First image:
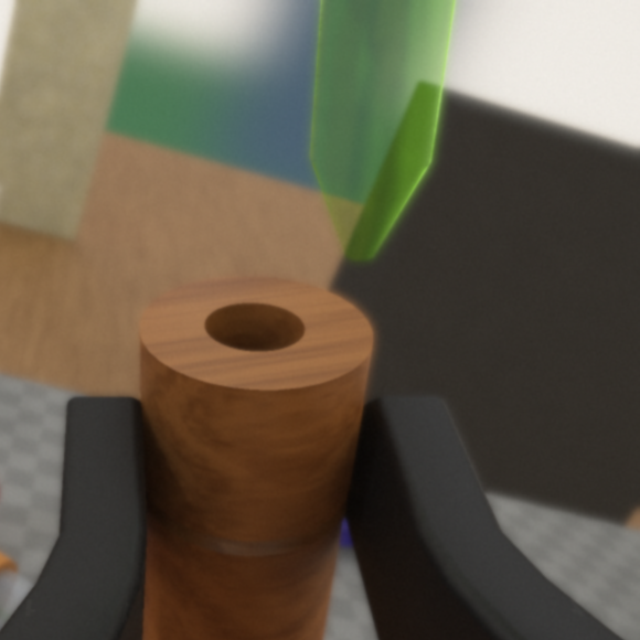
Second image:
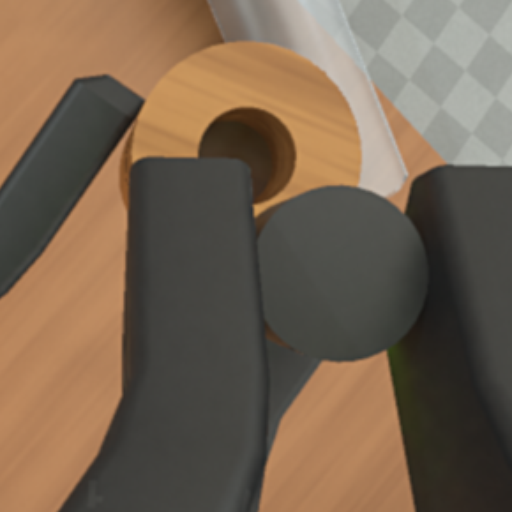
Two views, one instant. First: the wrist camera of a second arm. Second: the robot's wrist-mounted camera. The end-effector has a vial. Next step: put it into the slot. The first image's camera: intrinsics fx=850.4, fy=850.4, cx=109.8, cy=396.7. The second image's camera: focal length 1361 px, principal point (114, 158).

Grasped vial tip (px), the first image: (359, 255)
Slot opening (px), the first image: (254, 326)
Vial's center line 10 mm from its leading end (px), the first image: (373, 125)
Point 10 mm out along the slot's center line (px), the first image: (262, 224)
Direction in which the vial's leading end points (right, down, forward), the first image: [0.06, 0.84, 0.54]
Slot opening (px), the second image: (247, 155)
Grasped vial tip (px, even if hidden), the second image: (264, 273)
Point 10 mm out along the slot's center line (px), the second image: (261, 149)
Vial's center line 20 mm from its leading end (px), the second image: (298, 273)
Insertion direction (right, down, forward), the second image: [-0.02, 0.05, 1.00]
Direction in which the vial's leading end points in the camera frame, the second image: [-0.01, 0.09, 1.00]
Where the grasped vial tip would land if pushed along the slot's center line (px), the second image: (248, 270)
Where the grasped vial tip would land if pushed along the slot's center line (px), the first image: (341, 374)
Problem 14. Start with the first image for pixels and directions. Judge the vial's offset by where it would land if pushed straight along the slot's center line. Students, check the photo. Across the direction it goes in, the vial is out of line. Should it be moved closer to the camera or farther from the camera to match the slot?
Farther
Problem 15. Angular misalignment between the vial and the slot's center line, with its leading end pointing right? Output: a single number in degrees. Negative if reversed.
2
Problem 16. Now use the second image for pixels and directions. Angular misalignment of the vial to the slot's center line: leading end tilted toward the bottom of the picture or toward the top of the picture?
Down
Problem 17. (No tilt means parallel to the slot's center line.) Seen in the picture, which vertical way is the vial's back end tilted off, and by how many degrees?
Up, 2°
